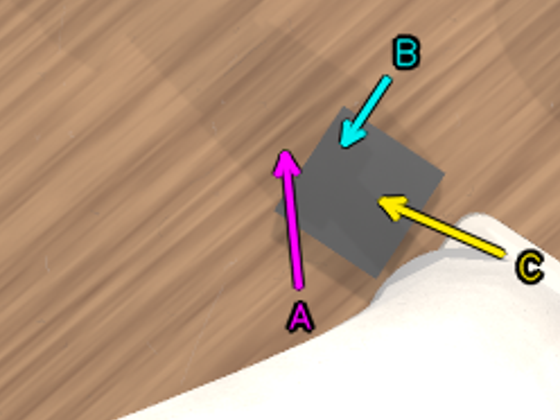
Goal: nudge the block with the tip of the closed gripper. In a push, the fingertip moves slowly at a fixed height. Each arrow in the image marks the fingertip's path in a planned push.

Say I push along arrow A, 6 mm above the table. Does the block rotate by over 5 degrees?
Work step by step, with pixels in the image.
The push goes from (298, 286) to (285, 155).
In the image, it goes mostly up.
The center of mass is at (360, 190).
The push's line passes left of the center of mass.
Pushing up, left of the center of mass, turns it clockwise.
Answer: Yes
